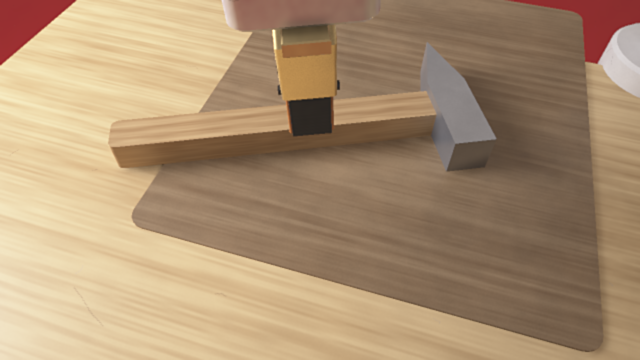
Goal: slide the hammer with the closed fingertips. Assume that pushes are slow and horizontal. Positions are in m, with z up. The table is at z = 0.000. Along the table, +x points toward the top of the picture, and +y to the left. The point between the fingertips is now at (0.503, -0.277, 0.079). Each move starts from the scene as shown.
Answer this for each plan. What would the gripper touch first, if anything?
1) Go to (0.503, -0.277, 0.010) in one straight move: Nothing
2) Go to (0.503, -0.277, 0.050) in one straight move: Nothing
